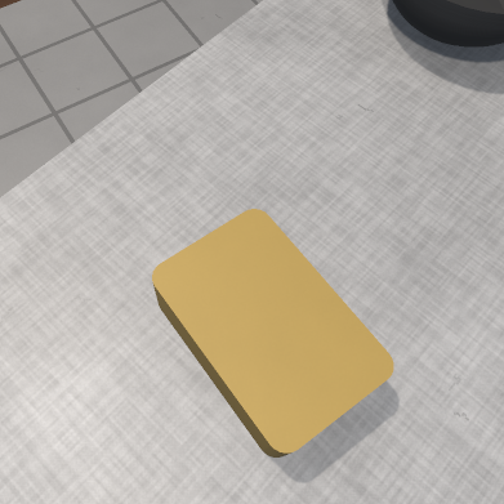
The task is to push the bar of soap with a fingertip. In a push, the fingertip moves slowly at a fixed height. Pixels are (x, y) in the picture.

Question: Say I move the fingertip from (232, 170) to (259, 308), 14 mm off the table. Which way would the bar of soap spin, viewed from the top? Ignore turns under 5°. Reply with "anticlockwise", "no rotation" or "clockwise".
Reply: no rotation
